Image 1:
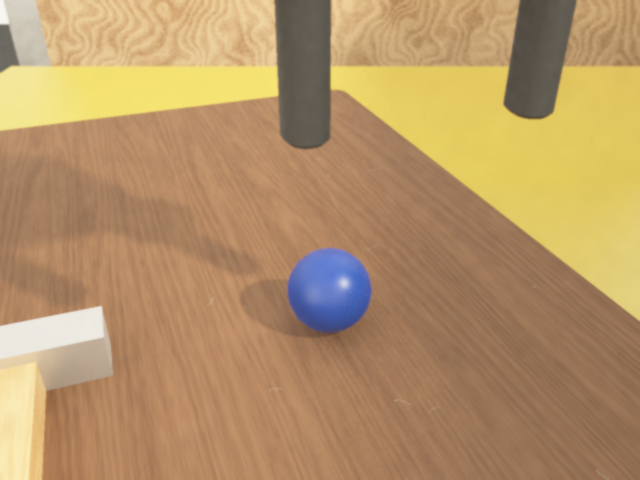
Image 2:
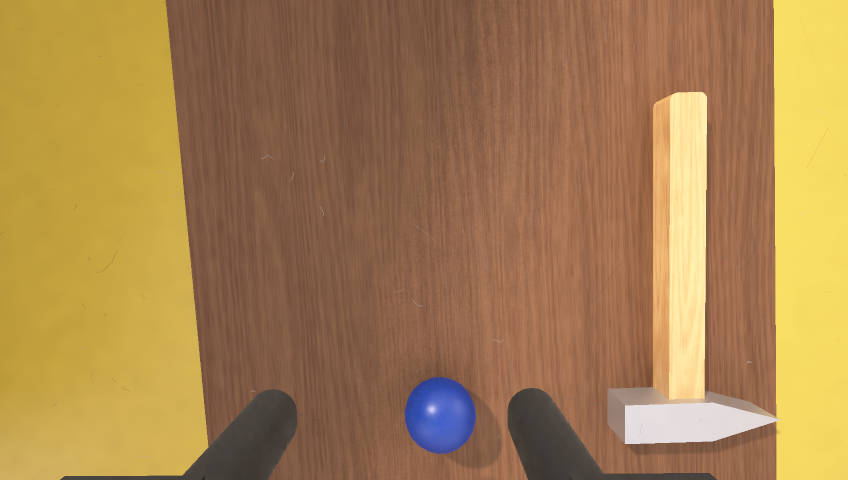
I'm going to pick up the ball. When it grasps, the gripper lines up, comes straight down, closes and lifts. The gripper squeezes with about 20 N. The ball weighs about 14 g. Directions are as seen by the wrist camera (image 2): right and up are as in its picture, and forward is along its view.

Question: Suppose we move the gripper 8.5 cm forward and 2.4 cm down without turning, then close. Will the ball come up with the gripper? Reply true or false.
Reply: false

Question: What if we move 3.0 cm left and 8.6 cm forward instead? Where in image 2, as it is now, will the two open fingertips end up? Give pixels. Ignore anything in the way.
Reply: (290, 341) and (410, 340)
